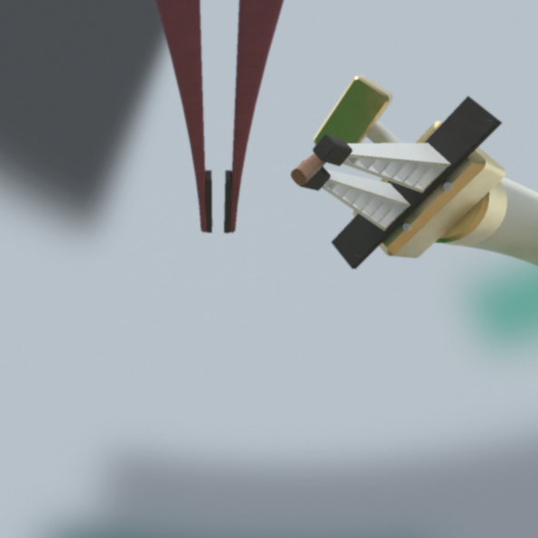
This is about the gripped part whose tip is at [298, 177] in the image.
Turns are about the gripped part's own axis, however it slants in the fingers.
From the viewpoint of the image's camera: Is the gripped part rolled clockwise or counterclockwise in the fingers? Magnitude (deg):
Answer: Clockwise, 12.5 deg
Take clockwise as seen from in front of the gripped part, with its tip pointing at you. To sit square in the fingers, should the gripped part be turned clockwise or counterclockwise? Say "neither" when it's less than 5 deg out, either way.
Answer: Counterclockwise
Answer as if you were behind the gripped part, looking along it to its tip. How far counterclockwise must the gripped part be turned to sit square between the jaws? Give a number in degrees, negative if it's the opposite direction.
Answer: -12.5
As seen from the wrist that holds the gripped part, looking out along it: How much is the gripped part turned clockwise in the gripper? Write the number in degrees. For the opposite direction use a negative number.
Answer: -12.5
